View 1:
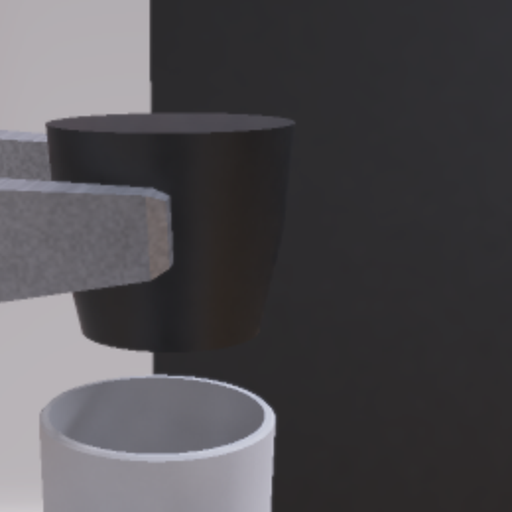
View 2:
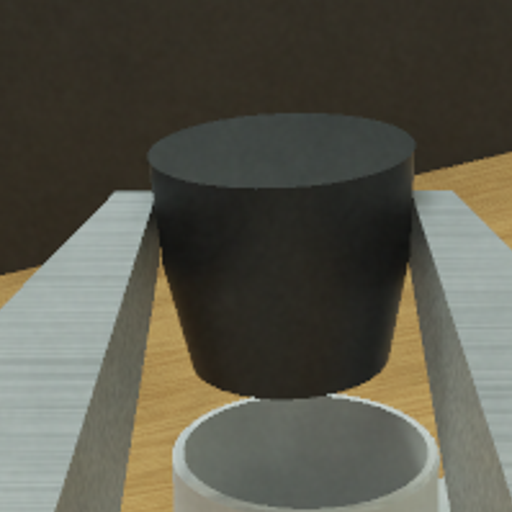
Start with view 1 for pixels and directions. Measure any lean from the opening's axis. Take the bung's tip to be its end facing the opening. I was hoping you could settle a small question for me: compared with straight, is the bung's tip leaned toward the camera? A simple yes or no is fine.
Yes
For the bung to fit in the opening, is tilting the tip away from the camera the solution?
Yes
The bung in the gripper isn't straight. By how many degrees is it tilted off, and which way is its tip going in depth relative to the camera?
2.3°, tip toward the camera
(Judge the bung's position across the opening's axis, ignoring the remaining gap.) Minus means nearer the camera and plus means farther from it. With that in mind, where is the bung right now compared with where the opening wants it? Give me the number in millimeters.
+1.4 mm
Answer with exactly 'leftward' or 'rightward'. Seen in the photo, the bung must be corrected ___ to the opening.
leftward
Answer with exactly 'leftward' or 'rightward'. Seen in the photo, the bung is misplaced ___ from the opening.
rightward
